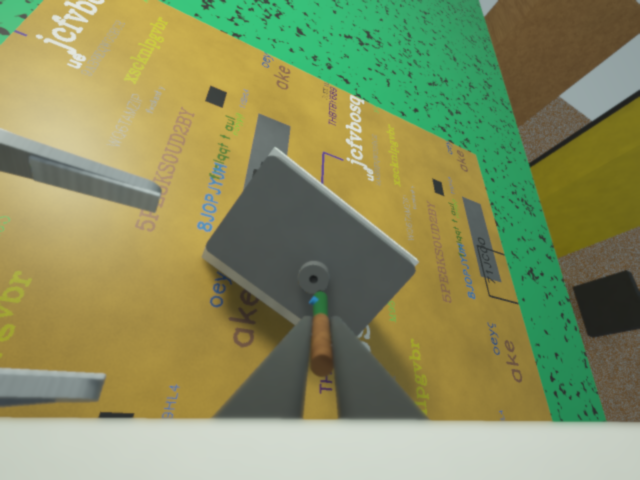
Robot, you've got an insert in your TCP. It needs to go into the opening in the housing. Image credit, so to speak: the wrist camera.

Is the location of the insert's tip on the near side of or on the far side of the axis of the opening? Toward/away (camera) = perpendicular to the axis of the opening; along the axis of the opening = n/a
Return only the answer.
Far side

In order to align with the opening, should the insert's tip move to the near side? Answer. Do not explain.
Yes

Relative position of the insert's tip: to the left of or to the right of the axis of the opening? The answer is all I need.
Right

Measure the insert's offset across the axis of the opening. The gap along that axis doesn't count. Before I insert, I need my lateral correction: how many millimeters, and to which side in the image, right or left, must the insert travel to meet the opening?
4.6 mm, left

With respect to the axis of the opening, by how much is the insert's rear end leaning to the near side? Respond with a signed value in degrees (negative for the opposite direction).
9

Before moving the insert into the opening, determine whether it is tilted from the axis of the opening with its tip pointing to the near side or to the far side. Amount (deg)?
Far side, 9°
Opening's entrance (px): (313, 279)
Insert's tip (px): (320, 293)
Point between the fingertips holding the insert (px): (321, 321)
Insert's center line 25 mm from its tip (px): (320, 309)
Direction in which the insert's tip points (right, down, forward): [-0.02, -0.10, 1.00]
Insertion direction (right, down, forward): [0.05, -0.24, 0.97]
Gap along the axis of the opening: 5.9 mm
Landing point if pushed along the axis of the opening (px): (320, 289)
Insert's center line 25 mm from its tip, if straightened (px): (316, 317)
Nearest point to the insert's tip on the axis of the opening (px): (312, 283)
